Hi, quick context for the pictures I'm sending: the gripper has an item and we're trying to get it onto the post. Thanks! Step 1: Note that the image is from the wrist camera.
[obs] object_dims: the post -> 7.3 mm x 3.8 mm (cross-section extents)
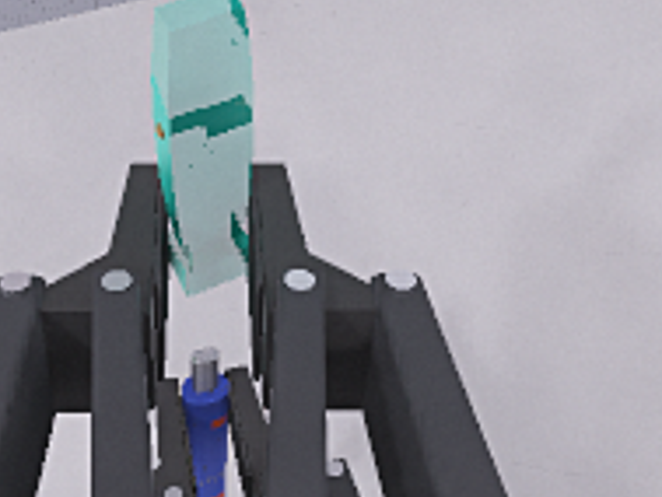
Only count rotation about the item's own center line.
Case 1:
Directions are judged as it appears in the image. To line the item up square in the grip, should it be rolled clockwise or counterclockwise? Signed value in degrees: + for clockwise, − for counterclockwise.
+24
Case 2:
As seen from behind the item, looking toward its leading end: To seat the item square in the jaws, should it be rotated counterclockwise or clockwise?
Clockwise
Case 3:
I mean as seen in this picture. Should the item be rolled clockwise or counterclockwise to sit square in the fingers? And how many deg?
Clockwise, 24°
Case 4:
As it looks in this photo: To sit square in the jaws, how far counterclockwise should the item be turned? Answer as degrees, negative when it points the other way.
-24
